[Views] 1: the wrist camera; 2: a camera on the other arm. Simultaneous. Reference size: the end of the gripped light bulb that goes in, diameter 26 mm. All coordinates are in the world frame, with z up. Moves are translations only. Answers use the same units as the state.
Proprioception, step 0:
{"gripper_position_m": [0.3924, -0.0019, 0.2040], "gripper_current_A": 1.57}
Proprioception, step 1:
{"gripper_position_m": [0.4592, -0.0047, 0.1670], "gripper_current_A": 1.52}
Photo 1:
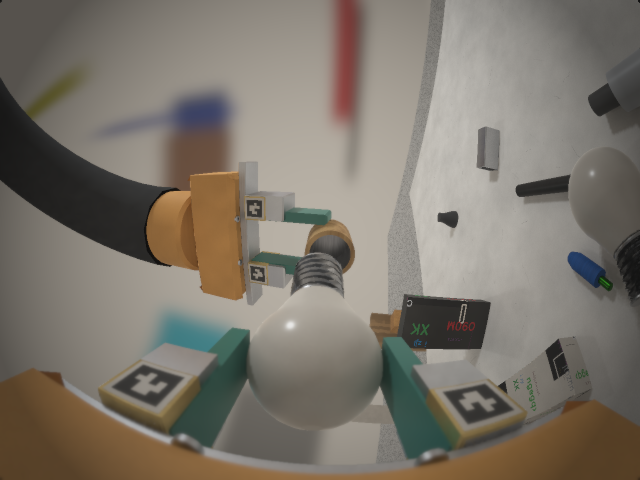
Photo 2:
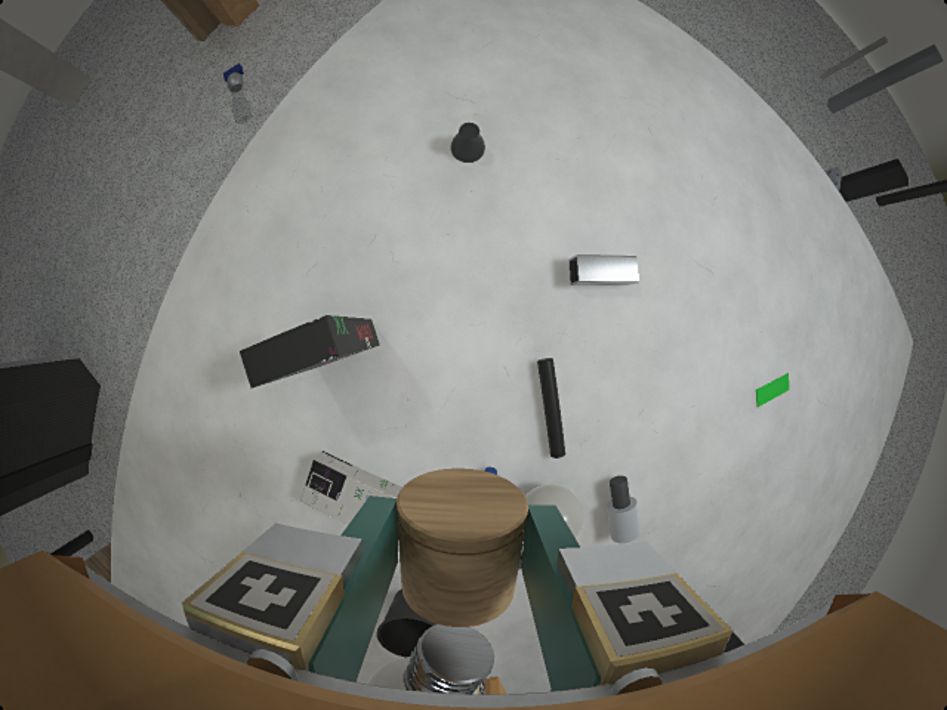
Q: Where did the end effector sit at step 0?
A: [0.3924, -0.0019, 0.2040]
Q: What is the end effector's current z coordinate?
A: 0.1670 m
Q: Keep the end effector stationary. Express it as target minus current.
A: [0.0000, 0.0000, 0.0000]
